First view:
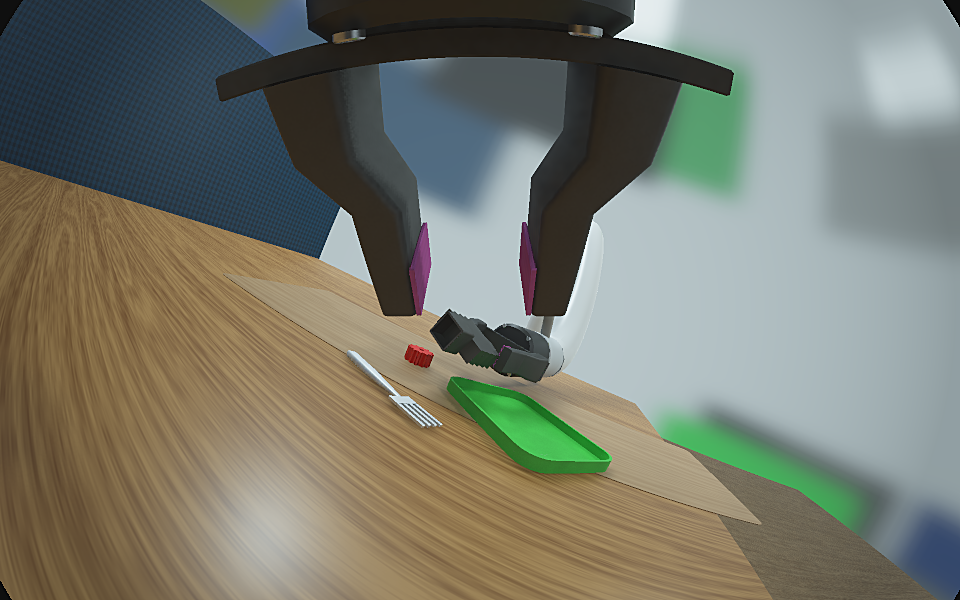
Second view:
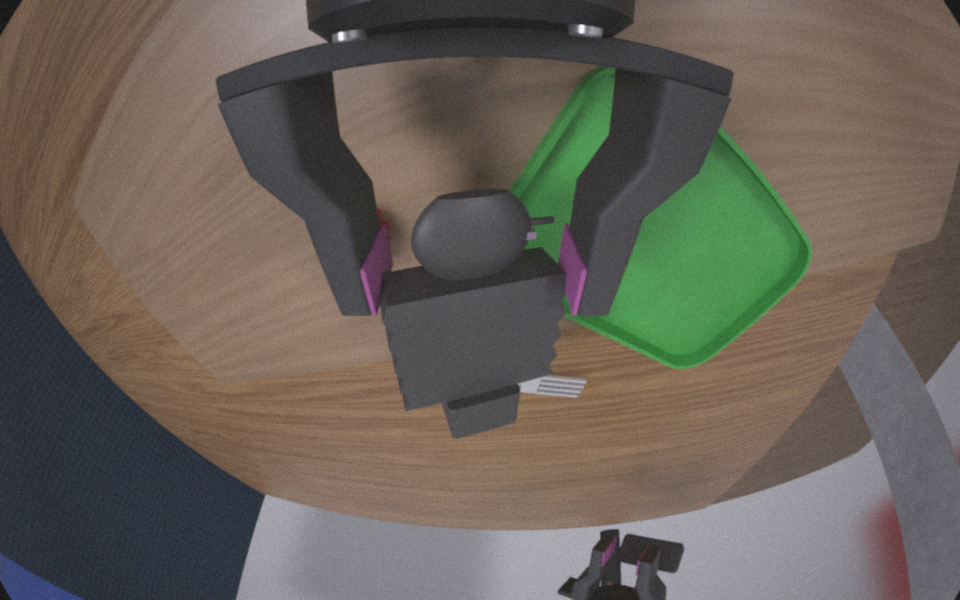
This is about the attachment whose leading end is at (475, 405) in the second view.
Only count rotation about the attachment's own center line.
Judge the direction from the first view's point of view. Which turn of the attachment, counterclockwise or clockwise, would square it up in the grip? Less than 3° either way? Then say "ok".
Counterclockwise
